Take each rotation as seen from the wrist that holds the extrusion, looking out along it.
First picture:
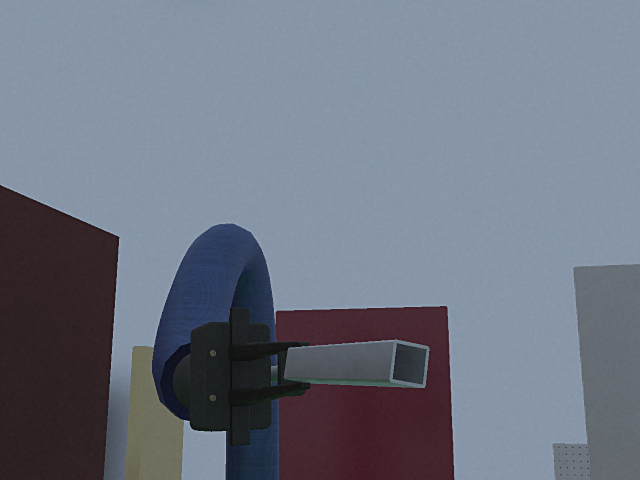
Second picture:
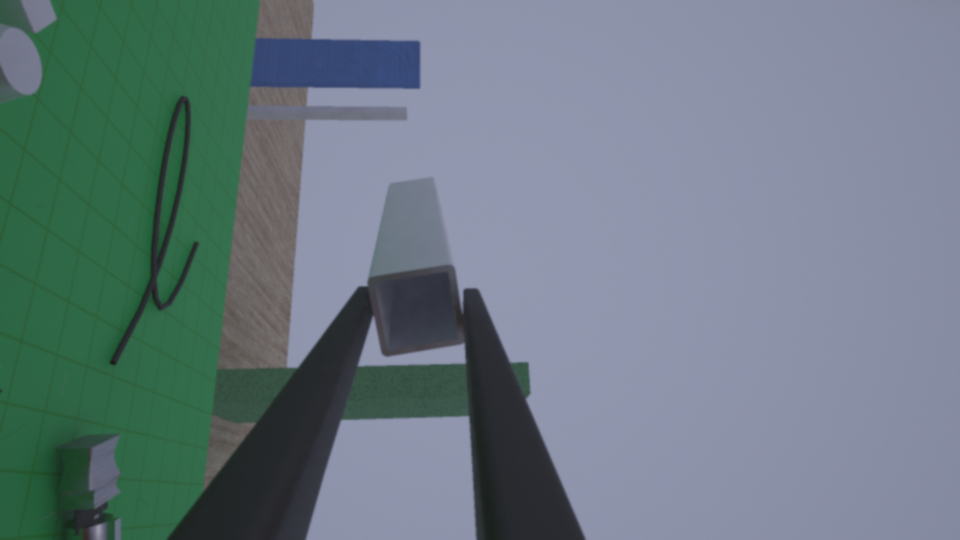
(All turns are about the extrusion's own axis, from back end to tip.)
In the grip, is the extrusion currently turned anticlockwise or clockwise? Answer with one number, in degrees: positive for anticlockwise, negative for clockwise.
10
